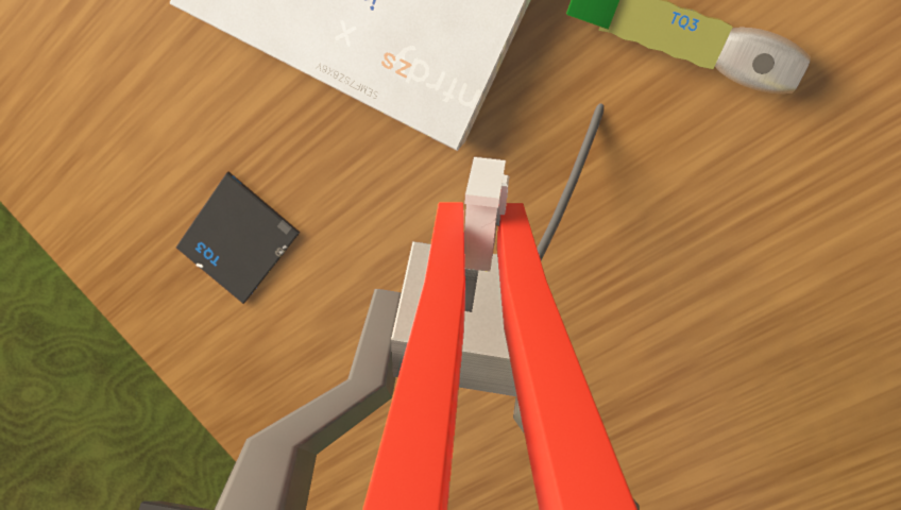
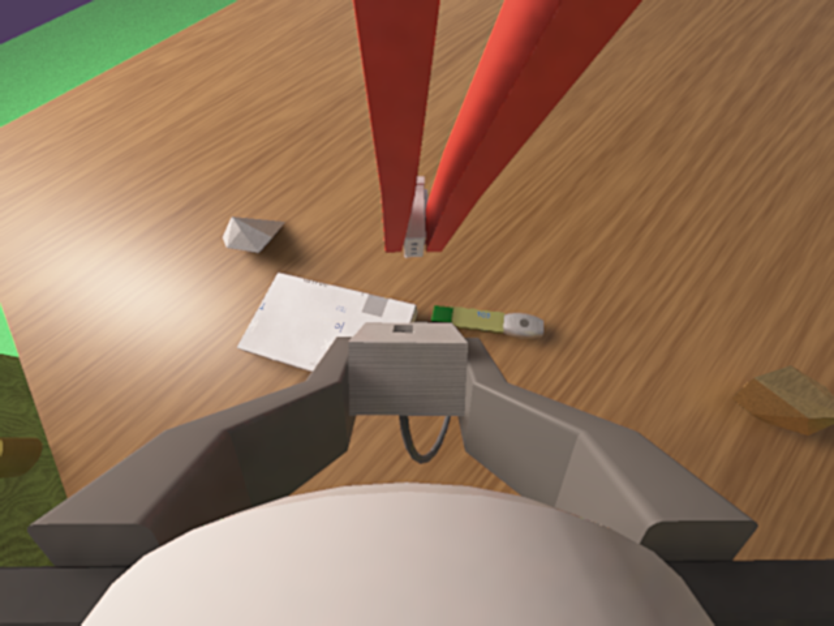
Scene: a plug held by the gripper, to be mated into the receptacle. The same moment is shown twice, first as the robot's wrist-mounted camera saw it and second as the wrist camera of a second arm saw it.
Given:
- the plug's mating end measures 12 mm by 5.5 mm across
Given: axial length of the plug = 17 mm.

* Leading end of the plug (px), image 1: (479, 252)
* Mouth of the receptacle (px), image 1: (462, 286)
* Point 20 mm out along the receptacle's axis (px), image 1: (467, 236)
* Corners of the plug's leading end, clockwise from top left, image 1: (469, 233), (495, 236), (490, 272), (461, 269)
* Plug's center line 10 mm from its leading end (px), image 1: (483, 210)
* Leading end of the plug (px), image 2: (414, 249)
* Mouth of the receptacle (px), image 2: (403, 328)
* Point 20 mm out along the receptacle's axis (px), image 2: (404, 261)
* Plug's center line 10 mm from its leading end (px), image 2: (413, 215)
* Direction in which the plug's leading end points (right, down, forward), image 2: [0.03, 0.98, -0.20]
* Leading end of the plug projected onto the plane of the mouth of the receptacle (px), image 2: (412, 332)
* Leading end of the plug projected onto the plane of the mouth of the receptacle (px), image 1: (471, 309)
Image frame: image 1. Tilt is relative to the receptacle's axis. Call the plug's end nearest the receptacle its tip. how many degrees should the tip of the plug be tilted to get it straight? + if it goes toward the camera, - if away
-20°
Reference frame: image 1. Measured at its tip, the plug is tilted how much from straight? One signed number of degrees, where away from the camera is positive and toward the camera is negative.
-20°
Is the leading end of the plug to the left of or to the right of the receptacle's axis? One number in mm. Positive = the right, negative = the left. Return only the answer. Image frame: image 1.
+2.6
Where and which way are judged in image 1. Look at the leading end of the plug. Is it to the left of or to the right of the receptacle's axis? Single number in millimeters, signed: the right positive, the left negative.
+2.6
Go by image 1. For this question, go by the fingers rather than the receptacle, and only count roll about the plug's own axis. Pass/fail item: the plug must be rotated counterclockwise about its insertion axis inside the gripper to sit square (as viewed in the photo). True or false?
True
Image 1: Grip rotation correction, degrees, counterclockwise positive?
+8°
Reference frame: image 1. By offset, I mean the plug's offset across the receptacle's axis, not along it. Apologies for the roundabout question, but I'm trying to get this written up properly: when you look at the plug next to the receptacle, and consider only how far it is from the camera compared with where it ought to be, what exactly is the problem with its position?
It's too close to the camera
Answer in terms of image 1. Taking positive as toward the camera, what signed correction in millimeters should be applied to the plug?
-5.8 mm
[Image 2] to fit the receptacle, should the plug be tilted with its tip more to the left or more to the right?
left
